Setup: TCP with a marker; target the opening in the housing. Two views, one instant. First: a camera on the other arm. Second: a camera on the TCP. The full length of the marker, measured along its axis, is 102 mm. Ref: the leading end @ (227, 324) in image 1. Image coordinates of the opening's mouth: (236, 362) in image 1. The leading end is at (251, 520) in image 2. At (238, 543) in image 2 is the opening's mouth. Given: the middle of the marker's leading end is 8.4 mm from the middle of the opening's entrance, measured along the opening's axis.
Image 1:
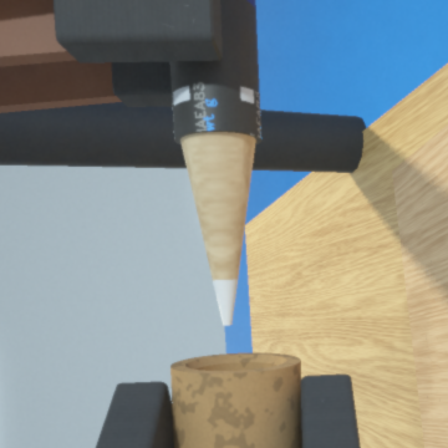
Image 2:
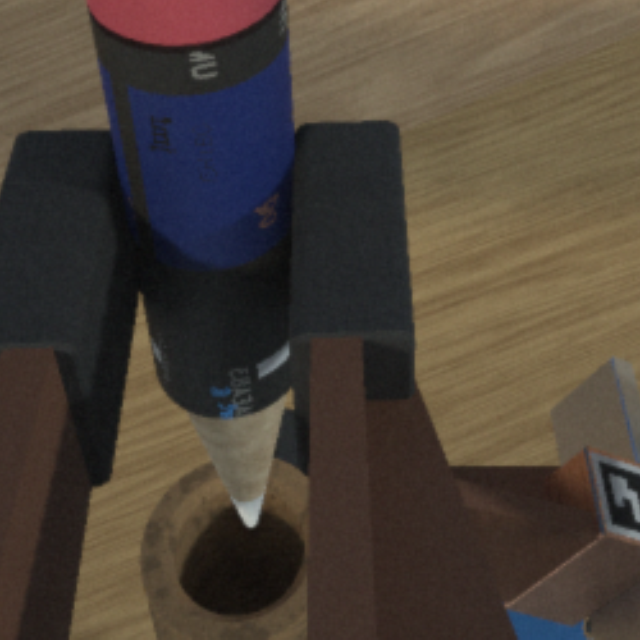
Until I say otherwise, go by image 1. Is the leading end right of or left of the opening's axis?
left

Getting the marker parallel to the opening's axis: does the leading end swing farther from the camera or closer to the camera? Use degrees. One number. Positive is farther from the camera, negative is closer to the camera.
0

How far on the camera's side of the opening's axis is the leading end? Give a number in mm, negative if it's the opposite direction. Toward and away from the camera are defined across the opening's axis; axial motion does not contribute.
2.2

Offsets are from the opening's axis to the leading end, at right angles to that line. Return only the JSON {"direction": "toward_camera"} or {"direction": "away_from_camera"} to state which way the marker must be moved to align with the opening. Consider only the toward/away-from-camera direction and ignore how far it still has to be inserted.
{"direction": "away_from_camera"}
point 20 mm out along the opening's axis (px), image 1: (233, 270)
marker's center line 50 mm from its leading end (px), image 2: (223, 289)
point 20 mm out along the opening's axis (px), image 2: (227, 466)
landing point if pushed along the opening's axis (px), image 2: (255, 552)
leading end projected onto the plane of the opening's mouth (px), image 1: (229, 364)

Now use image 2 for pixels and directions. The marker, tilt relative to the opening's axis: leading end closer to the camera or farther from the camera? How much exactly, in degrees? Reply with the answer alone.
farther, 1°

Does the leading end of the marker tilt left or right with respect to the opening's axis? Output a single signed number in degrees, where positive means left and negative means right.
0
